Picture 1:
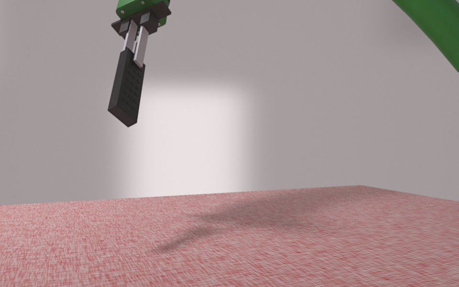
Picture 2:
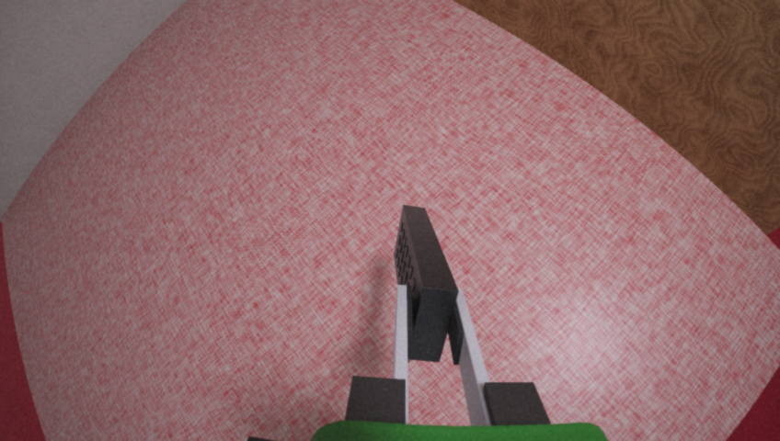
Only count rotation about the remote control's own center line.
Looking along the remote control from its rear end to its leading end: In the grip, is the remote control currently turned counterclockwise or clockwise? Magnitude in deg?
clockwise, 6°
